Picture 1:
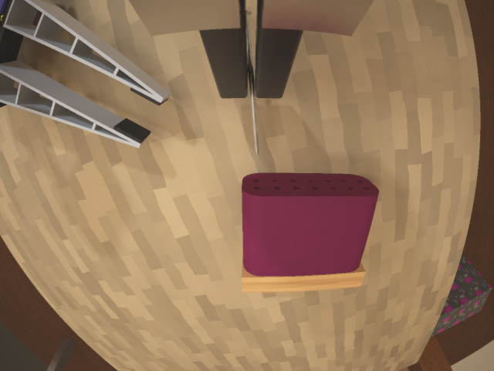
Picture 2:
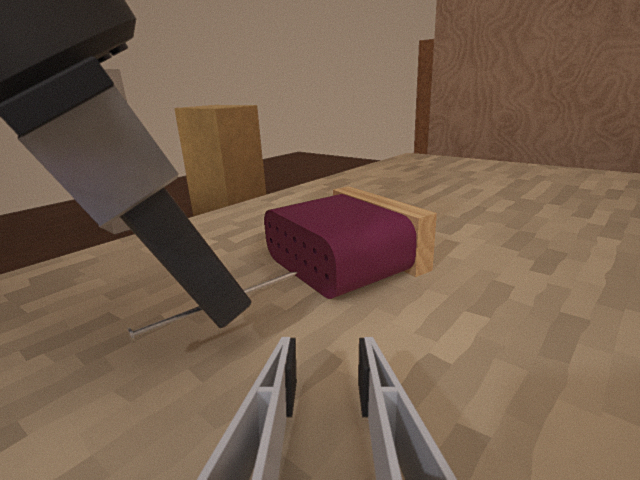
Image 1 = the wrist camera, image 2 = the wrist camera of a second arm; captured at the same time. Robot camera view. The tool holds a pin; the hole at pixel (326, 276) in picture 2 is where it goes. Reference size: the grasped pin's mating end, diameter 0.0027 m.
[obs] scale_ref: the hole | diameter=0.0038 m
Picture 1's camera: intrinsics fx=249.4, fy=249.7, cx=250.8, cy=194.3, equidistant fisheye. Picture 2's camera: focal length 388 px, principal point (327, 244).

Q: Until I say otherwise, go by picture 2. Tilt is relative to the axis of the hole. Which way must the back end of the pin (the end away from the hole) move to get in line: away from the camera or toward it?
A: Away from the camera
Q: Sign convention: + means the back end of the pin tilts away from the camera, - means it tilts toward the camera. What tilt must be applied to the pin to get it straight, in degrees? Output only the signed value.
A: +3.9
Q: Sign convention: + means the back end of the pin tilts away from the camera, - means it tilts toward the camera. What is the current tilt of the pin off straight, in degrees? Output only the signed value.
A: -3.9
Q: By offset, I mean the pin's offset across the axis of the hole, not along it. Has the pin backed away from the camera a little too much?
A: No
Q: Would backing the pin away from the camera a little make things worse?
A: No
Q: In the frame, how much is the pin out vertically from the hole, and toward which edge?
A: 6.7 mm, toward the top edge
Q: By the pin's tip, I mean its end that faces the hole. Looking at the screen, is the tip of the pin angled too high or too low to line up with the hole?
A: Too high
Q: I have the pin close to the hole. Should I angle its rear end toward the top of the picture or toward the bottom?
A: Top
